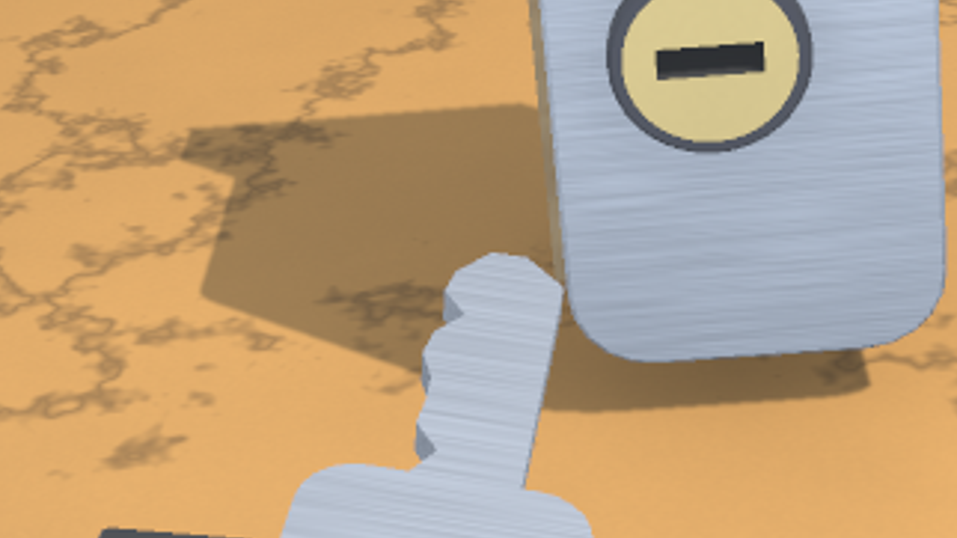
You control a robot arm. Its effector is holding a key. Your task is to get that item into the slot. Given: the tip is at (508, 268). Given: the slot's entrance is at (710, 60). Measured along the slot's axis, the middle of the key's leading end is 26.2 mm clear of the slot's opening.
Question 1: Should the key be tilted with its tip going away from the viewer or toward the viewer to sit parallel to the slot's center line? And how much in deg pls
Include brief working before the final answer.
Tip at (508, 268)
20 mm back along its center line: (465, 441)
If it were straight, that would be at (502, 406)
The difference has a component of 36.2 px away from the viewer
At about 13.02 px/mm, that's 36.2 / 13.02 = 2.8 mm
Its back end leans asin(2.8 / 20) = 8° that way, so its tip points toward the viewer
So: Away, 8°

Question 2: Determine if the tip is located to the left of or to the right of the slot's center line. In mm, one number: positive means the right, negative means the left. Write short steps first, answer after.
Tip at (508, 268), slot at (710, 60)
Gap along the axis ≈ 26.2 mm
Pushed straight in, it lands at (514, 128)
Its miss has a component of 199.5 px to the left
Scale that way ≈ 11.76 px/mm
Offset = 199.5 / 11.76 = 17.0 mm
So: -17.0

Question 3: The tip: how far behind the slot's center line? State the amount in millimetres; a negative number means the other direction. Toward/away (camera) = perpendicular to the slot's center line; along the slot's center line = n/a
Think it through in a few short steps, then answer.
Tip at (508, 268), slot at (710, 60)
Gap along the axis ≈ 26.2 mm
Pushed straight in, it lands at (514, 128)
Its miss has a component of 56.7 px away from the viewer
Scale that way ≈ 10.83 px/mm
Offset = 56.7 / 10.83 = 5.2 mm
So: +5.2

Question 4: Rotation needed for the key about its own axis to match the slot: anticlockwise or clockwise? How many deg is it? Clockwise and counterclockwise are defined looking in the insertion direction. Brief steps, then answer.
Across its tip, its midline runs from (490, 266) to (526, 271)
Matched to the slot, that would run from (490, 268) to (526, 268)
So it's rolled about 10° clockwise
So: Anticlockwise, 10°
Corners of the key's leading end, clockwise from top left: (492, 252), (527, 257), (524, 285), (489, 279)
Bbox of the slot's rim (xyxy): [654, 41, 765, 80]
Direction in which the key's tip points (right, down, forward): [0.16, -0.48, 0.86]
